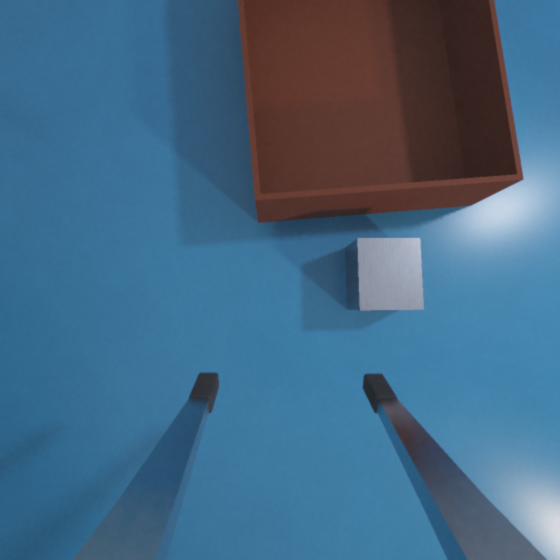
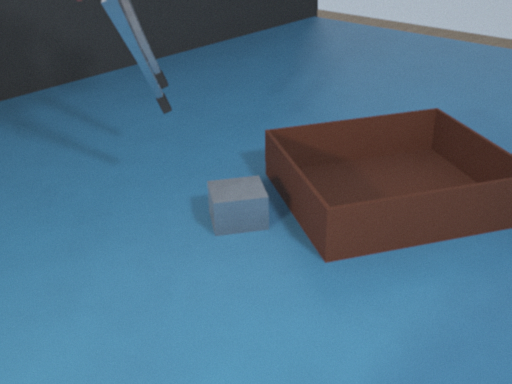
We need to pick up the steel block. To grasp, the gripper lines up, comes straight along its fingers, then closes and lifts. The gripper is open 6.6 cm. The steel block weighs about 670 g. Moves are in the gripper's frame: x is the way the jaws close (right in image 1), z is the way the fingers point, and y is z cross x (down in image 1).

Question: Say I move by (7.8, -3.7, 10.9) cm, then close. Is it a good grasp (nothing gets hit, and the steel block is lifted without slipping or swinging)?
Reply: Yes.

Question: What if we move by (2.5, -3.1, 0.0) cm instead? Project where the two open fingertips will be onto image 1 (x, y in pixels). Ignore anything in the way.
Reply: (275, 316) and (426, 318)

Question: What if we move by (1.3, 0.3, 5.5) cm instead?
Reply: (254, 334) and (356, 335)

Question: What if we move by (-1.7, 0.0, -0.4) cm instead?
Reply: (178, 385) and (327, 386)

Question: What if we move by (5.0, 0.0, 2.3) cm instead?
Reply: (320, 356) and (441, 357)

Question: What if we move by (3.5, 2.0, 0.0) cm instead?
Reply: (294, 416) and (431, 417)

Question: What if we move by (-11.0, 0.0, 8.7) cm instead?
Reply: (87, 309) and (179, 310)

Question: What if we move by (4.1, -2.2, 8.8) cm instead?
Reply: (295, 283) and (385, 284)
